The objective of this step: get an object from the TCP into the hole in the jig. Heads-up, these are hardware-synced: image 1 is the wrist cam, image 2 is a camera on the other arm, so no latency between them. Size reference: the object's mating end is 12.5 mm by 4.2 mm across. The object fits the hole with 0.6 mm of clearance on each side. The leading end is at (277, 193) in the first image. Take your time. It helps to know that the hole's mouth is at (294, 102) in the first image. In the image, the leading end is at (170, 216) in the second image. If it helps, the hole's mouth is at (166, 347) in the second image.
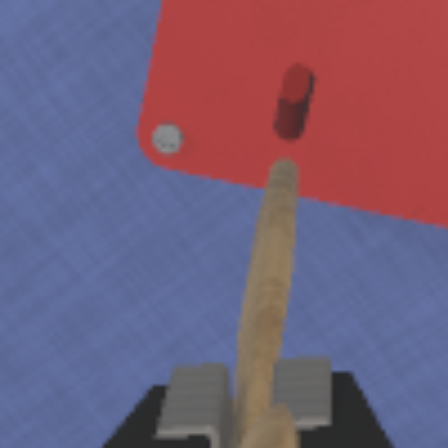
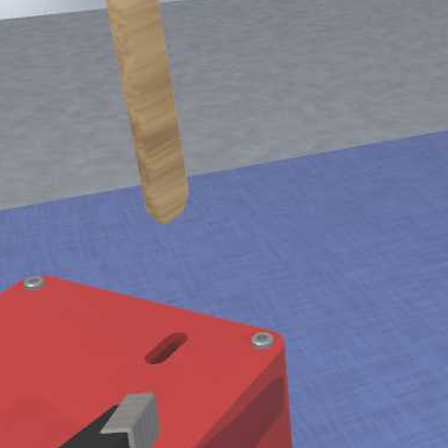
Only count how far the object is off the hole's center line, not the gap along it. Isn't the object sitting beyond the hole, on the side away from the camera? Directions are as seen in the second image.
Yes
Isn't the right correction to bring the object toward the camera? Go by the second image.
Yes
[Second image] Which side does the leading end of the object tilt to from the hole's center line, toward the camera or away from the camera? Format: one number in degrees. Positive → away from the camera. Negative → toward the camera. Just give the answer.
2
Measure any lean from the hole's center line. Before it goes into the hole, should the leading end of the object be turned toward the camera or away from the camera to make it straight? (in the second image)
toward
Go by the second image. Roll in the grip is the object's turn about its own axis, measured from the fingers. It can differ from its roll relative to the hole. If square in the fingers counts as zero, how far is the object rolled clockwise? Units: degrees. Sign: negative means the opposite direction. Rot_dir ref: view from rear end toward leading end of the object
21
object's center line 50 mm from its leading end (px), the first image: (268, 278)
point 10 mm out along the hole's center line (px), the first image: (293, 114)
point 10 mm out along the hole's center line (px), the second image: (160, 311)
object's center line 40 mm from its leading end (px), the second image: (139, 37)
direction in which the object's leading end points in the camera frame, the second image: [0.03, 0.84, 0.55]
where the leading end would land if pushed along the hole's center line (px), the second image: (187, 329)
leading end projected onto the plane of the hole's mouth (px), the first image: (283, 149)
